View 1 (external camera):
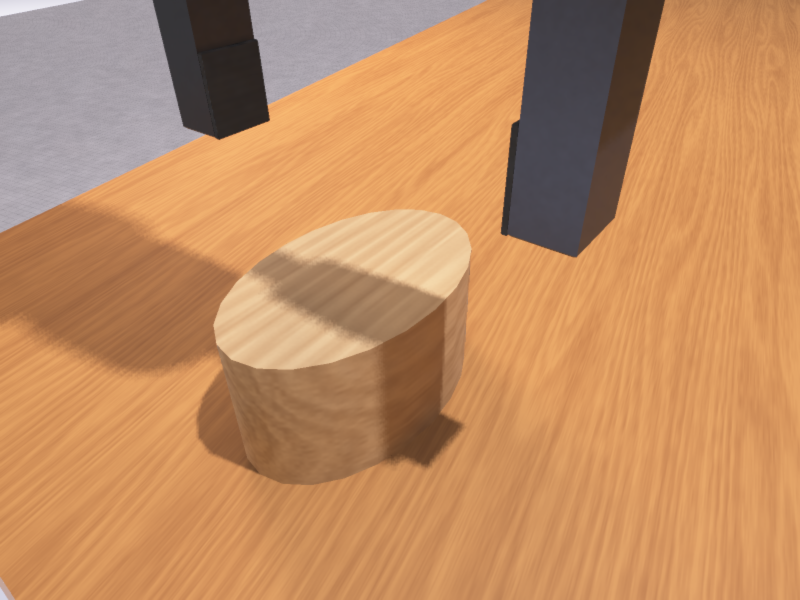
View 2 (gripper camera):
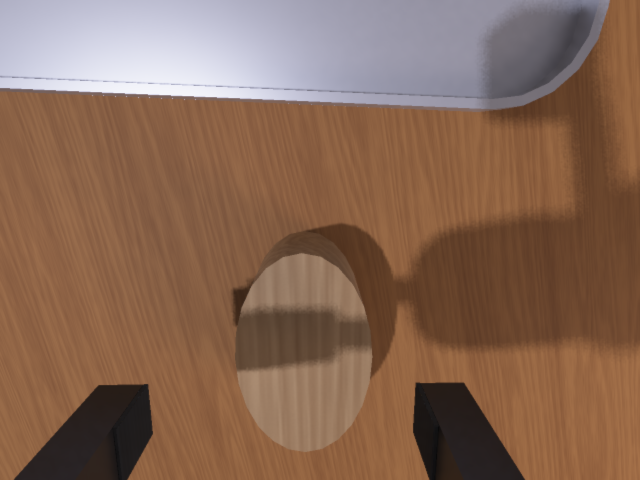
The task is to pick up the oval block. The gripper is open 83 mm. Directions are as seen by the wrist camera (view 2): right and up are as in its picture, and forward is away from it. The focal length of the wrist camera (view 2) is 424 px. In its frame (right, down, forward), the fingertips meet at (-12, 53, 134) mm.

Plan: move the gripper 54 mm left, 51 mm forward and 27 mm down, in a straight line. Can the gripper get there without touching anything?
No

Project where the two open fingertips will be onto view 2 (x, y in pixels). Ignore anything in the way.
(73, 423) and (264, 422)

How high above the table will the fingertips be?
29 mm

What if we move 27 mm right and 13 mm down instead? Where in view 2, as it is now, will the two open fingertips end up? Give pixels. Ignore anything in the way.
(237, 449) and (500, 446)

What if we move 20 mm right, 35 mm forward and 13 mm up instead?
(237, 341) and (445, 340)

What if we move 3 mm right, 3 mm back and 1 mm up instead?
(155, 408) and (424, 406)

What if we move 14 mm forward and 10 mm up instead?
(167, 363) and (404, 361)

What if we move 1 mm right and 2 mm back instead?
(152, 411) and (418, 409)
